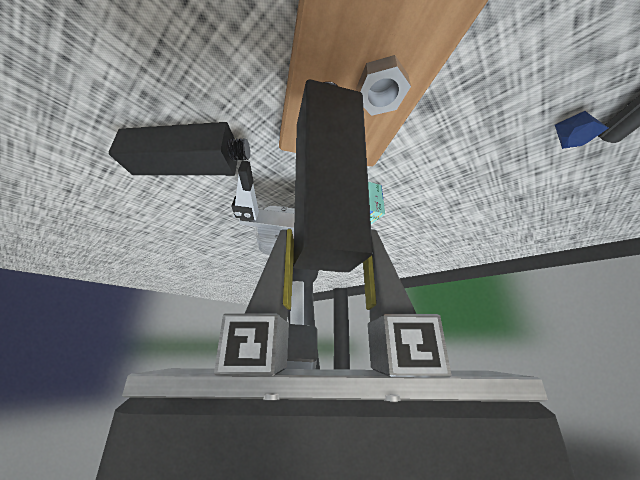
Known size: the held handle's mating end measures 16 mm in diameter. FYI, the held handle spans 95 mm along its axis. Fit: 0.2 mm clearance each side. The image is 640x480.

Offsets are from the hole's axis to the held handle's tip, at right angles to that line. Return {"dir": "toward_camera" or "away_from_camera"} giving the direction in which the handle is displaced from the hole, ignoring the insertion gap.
{"dir": "toward_camera"}
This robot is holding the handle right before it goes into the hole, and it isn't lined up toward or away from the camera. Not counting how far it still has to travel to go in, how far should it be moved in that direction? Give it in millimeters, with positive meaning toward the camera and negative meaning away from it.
-7.1 mm
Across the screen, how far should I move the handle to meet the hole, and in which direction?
29.6 mm to the right
